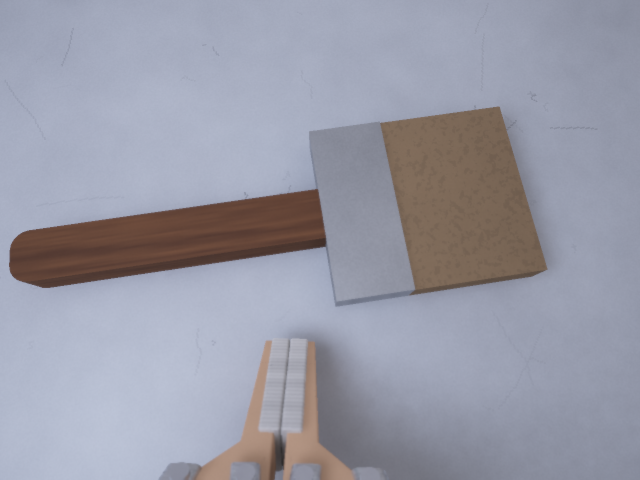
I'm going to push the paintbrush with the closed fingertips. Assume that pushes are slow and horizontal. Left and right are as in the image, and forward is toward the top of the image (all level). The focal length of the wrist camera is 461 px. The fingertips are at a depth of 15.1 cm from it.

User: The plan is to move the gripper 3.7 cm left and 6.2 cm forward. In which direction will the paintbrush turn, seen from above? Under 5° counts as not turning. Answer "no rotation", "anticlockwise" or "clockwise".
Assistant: clockwise

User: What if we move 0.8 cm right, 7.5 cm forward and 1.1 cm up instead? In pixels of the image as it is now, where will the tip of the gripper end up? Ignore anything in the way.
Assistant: (315, 134)
